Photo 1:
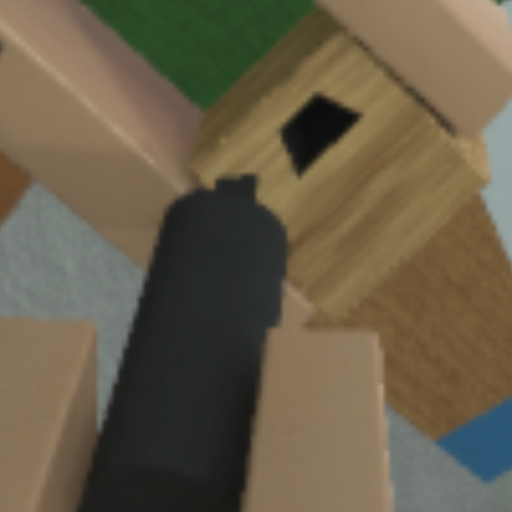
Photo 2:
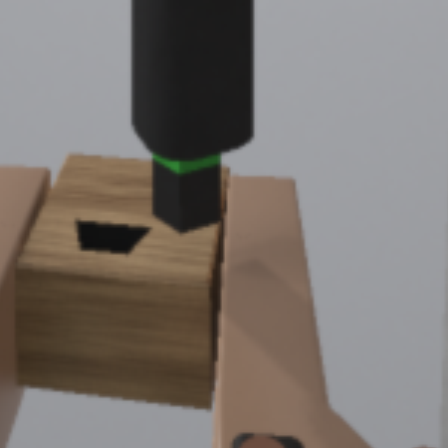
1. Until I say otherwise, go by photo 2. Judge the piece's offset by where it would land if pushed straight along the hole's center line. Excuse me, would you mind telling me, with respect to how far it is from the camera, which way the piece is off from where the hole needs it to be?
Too near the camera
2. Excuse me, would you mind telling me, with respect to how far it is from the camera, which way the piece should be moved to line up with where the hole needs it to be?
Farther from the camera
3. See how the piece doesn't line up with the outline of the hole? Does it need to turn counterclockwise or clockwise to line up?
clockwise
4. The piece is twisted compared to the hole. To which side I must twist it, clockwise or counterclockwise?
Clockwise
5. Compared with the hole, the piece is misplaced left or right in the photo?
Right
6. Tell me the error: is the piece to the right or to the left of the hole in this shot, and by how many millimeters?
To the right, 11.2 millimeters
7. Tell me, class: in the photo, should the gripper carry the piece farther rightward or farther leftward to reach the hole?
It should carry it farther leftward.
